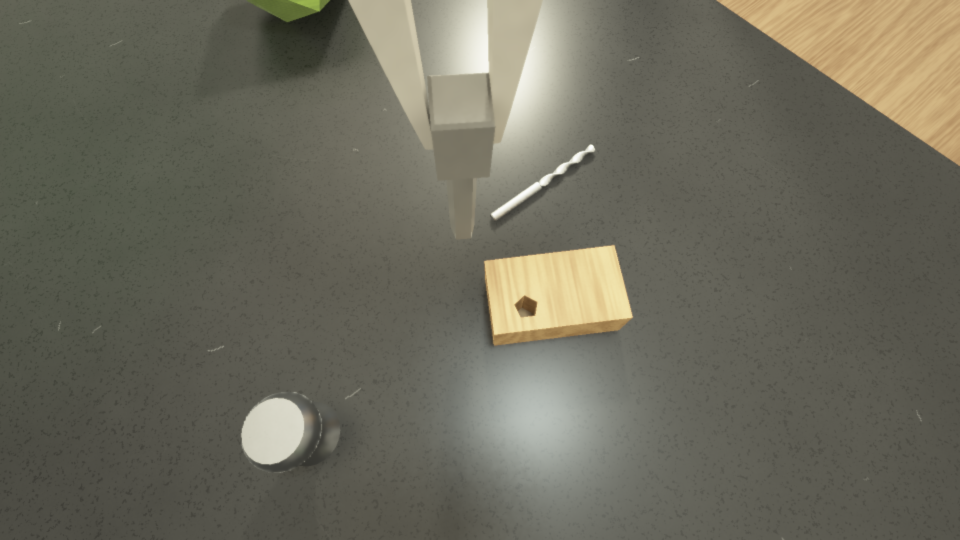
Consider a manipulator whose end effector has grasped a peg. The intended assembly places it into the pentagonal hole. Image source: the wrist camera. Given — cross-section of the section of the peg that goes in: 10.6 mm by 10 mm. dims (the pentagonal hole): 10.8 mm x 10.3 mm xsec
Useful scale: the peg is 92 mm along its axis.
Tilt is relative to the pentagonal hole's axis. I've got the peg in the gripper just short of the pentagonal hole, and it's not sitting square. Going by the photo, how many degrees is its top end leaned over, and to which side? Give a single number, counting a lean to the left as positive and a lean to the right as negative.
-3°
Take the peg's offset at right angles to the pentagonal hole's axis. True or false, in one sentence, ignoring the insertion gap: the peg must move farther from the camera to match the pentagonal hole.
False, it must not move farther from the camera.
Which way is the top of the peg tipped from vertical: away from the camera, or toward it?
toward
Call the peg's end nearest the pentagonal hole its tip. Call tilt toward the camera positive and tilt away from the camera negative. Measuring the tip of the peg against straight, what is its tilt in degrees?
-6°
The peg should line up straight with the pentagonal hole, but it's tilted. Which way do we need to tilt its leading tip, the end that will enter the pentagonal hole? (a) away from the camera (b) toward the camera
b
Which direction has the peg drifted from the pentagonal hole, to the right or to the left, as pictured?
It has drifted to the left.
